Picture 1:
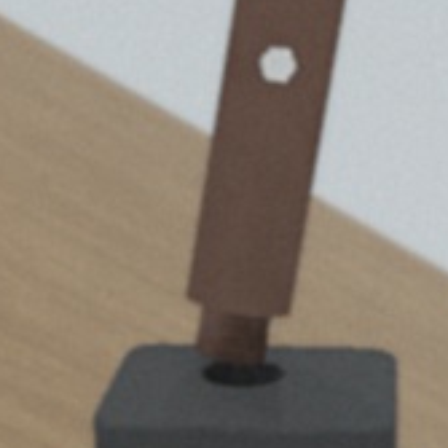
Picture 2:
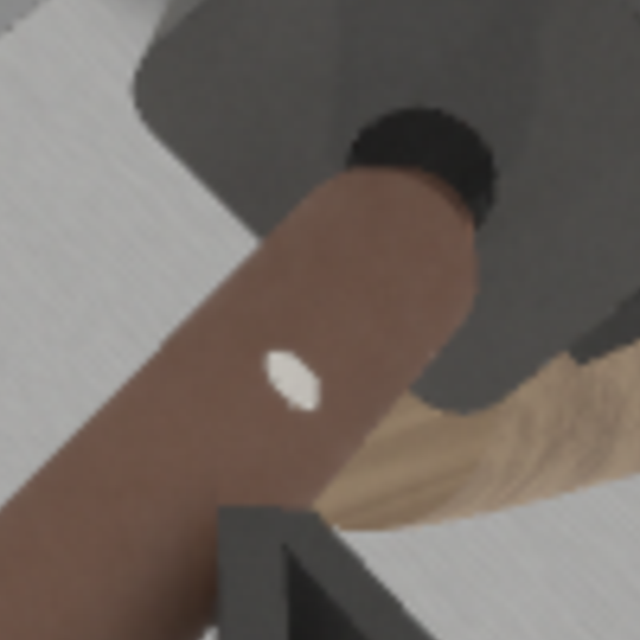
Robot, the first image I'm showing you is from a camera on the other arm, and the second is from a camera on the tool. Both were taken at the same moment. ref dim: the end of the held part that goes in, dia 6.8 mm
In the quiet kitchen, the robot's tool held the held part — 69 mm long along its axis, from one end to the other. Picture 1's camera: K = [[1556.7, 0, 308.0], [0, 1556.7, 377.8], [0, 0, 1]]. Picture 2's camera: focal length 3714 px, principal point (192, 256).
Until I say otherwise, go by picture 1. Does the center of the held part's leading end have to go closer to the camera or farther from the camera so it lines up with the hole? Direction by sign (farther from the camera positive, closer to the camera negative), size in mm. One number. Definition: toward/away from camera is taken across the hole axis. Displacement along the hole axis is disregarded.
-2

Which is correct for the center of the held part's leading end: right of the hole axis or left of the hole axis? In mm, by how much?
1 mm left

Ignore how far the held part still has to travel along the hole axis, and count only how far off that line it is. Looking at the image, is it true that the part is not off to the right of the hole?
Yes

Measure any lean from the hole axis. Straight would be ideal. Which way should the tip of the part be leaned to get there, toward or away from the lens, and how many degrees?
Away from the lens, 7°

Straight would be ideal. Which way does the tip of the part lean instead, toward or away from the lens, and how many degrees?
Toward the lens, 7°

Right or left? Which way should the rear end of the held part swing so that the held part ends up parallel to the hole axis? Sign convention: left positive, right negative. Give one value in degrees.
+10

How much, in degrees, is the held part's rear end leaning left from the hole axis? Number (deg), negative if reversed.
-10
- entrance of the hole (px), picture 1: (243, 373)
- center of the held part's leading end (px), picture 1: (229, 355)
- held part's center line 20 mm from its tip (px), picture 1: (265, 146)
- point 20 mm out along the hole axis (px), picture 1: (241, 163)
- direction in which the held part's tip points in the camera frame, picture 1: [-0.18, 0.97, 0.19]
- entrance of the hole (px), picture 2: (421, 179)
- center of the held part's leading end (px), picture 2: (413, 227)
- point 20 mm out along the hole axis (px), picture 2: (376, 339)
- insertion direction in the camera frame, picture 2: [0.16, -0.40, 0.90]
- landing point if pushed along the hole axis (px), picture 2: (415, 219)
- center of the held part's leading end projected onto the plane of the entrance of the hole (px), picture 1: (229, 366)
